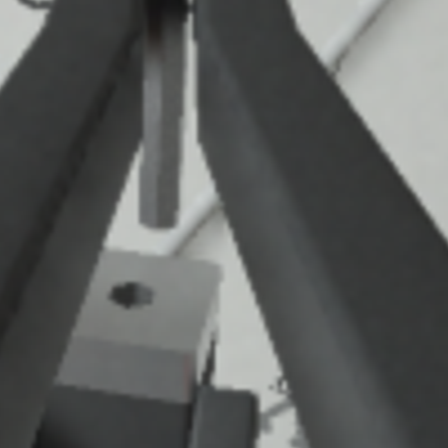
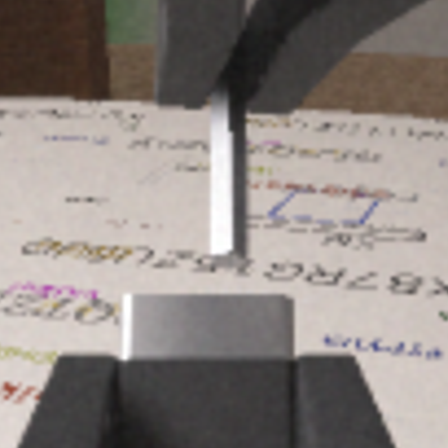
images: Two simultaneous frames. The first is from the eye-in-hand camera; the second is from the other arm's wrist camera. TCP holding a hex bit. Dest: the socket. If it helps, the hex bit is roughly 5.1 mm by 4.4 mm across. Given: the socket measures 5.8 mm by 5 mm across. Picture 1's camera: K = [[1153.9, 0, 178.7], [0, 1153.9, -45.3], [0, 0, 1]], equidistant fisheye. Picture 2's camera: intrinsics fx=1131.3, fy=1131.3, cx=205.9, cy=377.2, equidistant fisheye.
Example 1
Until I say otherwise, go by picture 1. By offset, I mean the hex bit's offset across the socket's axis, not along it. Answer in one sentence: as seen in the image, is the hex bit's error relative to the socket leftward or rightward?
Its error is rightward.

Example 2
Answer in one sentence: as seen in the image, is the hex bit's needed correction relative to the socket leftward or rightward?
Its needed correction is leftward.
